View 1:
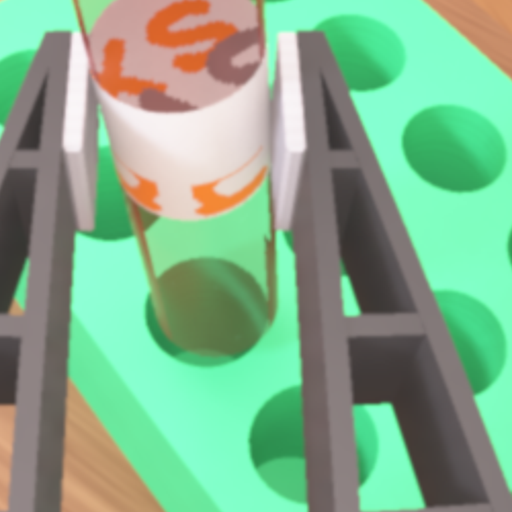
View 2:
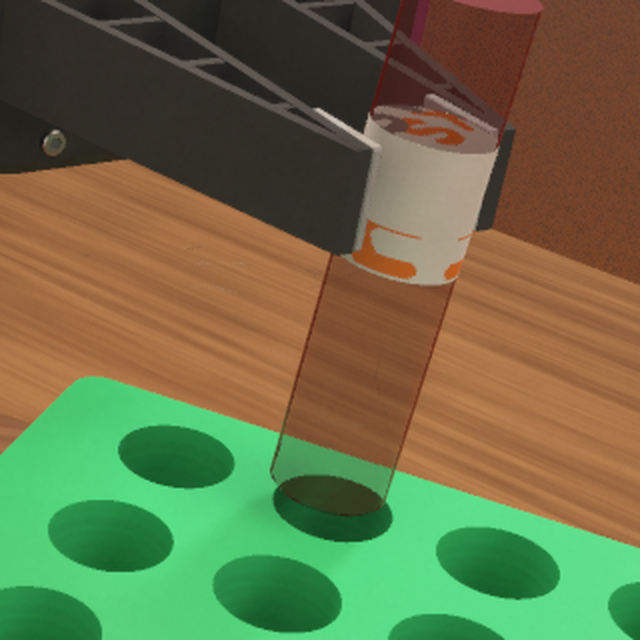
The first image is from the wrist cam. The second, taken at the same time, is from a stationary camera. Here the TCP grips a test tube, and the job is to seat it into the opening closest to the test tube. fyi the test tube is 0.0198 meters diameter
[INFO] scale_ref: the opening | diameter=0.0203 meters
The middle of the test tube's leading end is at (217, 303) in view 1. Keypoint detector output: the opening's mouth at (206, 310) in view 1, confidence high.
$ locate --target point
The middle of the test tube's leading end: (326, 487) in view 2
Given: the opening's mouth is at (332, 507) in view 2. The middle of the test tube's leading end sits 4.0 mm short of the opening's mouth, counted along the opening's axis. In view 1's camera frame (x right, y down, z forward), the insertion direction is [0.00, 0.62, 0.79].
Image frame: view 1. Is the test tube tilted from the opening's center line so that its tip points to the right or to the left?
Right
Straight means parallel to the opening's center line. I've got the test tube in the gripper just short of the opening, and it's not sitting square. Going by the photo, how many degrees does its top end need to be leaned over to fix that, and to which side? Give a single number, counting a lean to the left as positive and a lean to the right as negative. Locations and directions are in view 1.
-6°
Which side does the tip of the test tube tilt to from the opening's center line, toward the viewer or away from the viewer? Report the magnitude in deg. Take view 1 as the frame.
0 degrees
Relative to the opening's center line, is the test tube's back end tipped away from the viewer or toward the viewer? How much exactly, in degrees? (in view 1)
0 degrees
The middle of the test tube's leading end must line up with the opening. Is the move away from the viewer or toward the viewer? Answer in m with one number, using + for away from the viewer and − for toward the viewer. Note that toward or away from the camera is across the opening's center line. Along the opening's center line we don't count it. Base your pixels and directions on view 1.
0.0005
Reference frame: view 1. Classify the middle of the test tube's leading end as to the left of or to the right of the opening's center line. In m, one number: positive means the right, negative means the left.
0.0017
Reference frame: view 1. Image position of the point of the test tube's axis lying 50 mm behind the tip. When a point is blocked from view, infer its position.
(187, 113)
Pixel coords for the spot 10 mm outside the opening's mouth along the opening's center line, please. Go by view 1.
(207, 282)
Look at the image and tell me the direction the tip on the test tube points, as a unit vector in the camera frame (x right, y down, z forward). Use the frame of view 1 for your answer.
[0.10, 0.61, 0.78]
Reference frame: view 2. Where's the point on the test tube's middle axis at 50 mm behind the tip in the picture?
(410, 209)
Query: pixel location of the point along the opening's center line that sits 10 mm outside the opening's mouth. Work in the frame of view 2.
(343, 457)
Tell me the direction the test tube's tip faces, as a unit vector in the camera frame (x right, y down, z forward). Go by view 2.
[-0.19, 0.86, 0.48]
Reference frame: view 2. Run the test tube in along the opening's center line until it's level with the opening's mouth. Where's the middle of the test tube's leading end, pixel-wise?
(322, 507)
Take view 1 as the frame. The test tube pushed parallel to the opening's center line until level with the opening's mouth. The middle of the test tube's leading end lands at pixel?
(216, 314)
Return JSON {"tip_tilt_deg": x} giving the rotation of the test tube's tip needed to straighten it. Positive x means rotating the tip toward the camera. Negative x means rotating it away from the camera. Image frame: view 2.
{"tip_tilt_deg": -4}
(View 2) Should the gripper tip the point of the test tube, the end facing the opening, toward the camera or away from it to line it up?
Away from it
